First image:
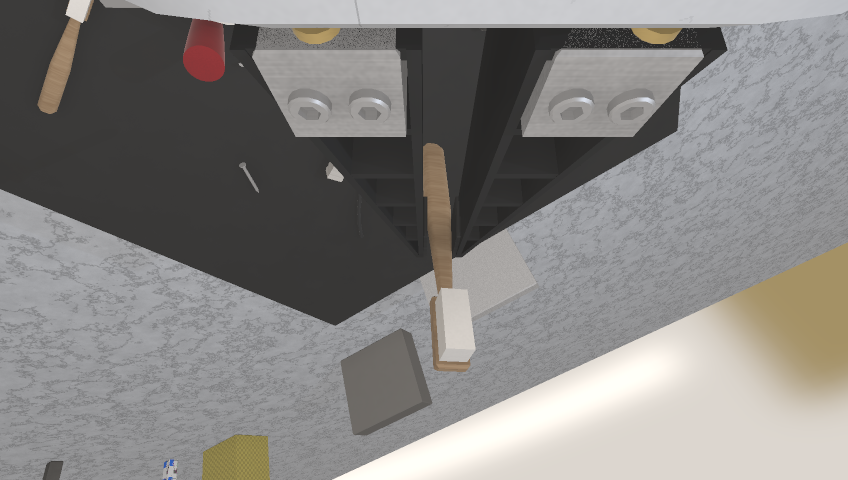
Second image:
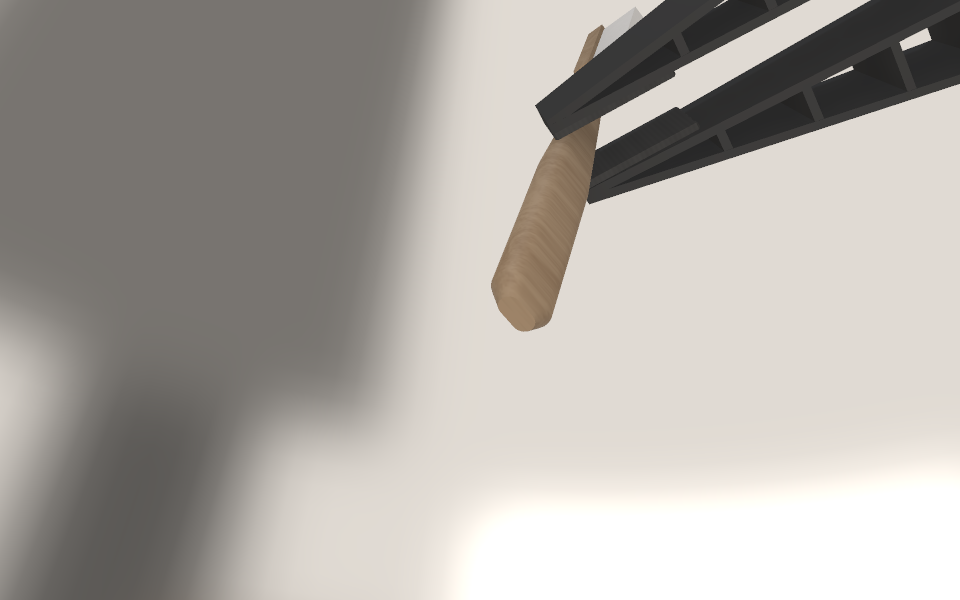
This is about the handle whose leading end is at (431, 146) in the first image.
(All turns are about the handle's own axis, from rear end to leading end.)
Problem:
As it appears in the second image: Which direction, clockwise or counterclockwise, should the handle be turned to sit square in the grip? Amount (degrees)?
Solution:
clockwise, 11 degrees

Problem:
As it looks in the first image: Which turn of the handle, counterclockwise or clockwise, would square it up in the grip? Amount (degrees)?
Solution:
counterclockwise, 11 degrees

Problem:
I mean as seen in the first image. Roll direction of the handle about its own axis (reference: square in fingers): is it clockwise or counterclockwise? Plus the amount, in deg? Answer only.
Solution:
clockwise, 11 degrees

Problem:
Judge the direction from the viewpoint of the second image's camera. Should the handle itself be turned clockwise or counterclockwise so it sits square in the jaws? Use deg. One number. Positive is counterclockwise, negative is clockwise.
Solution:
-11
